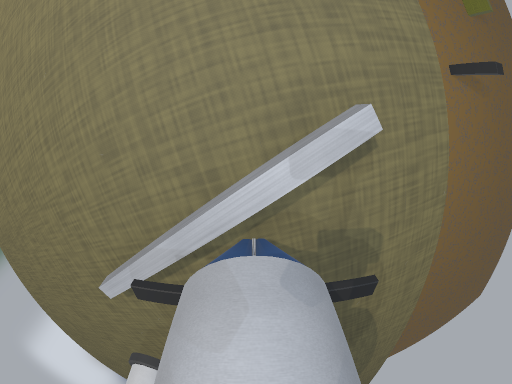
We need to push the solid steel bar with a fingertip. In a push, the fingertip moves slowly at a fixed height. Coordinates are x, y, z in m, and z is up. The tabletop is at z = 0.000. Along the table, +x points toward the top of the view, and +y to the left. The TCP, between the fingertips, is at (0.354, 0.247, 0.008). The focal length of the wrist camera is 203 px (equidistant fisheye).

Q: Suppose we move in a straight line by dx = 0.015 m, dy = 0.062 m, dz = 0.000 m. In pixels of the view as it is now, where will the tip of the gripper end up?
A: (160, 222)

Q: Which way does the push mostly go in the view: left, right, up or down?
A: left

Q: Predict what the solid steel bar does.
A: It slides along with almost no turn.

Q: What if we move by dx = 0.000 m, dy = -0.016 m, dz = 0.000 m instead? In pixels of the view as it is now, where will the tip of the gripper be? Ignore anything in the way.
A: (277, 243)
